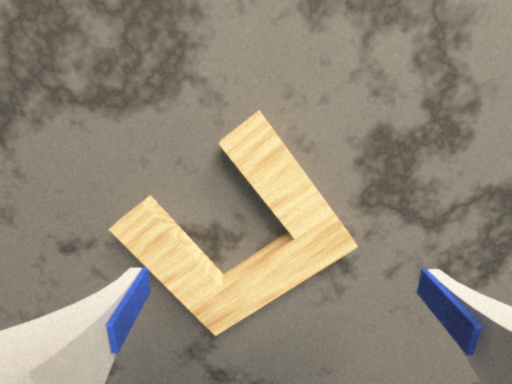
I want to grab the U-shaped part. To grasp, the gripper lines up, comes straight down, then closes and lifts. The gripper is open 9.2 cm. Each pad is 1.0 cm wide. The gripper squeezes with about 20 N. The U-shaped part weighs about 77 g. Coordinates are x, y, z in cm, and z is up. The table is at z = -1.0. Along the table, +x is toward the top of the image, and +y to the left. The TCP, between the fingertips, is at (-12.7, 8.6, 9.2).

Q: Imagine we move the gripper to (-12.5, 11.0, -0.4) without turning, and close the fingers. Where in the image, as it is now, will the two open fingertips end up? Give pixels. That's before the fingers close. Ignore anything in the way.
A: (161, 187) and (304, 188)

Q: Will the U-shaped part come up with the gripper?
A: No
